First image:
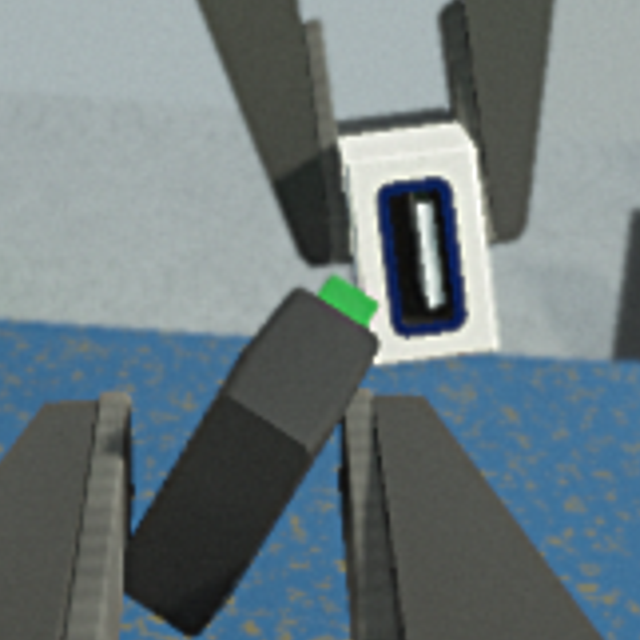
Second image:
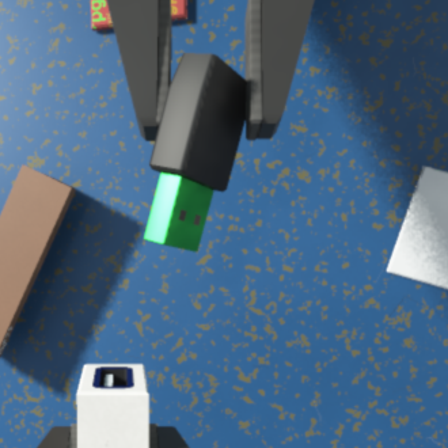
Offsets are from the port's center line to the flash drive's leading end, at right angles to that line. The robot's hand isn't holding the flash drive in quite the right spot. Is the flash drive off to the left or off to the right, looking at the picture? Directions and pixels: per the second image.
It's off to the right.
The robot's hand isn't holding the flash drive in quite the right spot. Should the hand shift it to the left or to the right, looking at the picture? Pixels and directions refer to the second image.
It should shift it to the left.
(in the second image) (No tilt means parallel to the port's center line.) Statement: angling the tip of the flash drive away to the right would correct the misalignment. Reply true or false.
true
